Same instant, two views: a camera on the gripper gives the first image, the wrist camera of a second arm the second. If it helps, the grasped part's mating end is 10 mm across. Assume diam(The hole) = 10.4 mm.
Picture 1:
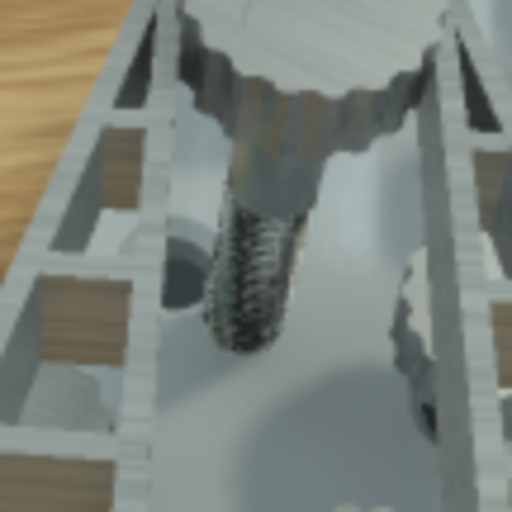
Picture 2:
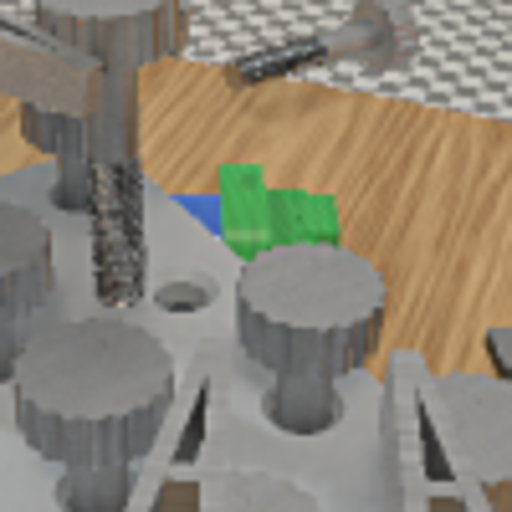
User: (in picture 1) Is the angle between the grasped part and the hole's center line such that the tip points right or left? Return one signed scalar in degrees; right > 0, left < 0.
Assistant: -2
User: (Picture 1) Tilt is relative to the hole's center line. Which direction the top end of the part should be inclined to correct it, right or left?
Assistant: It should be inclined to the left.
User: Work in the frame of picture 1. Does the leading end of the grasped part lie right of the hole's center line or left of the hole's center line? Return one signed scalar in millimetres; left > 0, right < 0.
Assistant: -9.0
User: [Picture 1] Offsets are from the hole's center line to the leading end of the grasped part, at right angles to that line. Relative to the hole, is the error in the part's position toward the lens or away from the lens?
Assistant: Toward the lens
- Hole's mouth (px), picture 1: (173, 265)
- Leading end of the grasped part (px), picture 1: (242, 321)
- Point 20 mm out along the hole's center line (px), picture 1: (179, 178)
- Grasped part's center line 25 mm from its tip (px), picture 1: (266, 213)
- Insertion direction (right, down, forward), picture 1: [-0.04, 0.63, 0.78]
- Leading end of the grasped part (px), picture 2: (120, 293)
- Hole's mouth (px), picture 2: (181, 289)
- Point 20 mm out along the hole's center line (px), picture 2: (181, 200)
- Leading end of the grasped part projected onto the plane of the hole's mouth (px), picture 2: (121, 298)
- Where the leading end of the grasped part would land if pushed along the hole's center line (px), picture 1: (241, 325)
